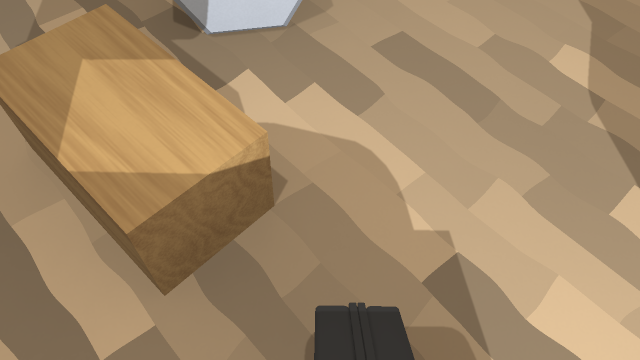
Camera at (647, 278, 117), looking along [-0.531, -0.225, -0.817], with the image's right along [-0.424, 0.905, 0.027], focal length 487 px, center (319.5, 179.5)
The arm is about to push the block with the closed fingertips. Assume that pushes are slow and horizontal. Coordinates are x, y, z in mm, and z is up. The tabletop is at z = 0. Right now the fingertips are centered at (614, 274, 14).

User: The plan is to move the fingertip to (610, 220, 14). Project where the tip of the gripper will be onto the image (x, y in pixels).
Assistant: (155, 229)

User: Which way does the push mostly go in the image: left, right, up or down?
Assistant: left

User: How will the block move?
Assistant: It slides, and turns clockwise by about 15° (seen from above).
